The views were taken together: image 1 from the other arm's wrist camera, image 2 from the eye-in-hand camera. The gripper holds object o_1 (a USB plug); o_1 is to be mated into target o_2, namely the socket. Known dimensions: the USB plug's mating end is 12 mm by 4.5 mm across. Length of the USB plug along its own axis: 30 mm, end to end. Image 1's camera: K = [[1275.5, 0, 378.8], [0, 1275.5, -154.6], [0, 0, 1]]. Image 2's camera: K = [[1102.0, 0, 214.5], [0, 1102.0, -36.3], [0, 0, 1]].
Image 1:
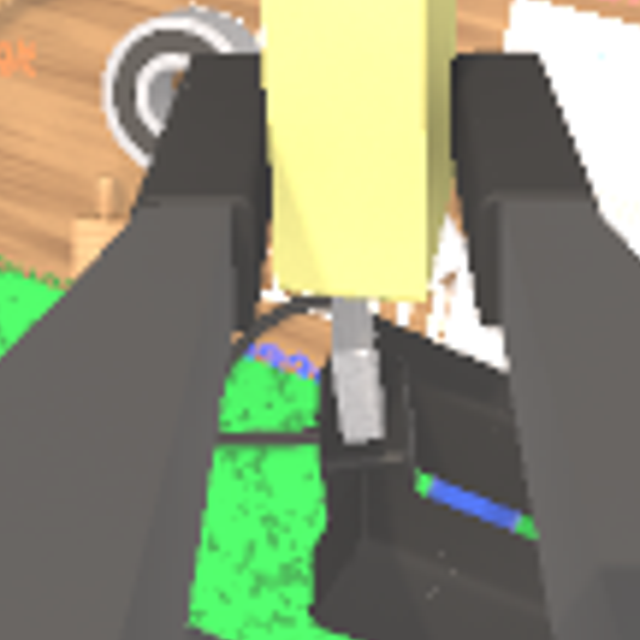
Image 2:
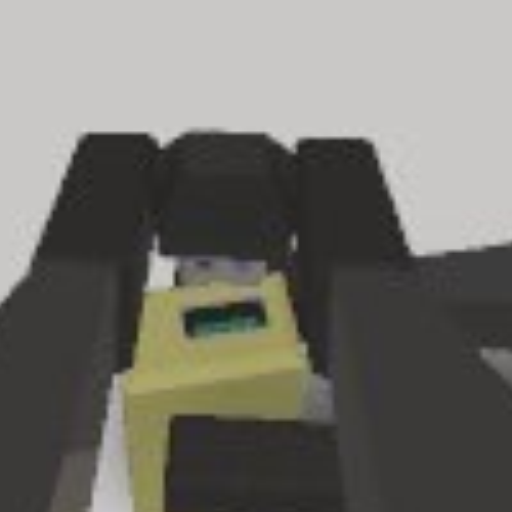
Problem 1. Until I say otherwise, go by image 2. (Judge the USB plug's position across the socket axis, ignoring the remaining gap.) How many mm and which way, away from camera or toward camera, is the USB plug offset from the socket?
1.8 mm away from the camera.
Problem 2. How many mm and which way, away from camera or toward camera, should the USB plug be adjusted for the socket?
1.8 mm toward the camera.
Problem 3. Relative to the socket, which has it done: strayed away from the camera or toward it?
away
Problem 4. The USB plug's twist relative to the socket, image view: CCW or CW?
CW
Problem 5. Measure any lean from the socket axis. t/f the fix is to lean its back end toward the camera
false
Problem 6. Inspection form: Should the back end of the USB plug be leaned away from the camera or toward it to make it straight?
The back end should be leaned 6° away from the camera.
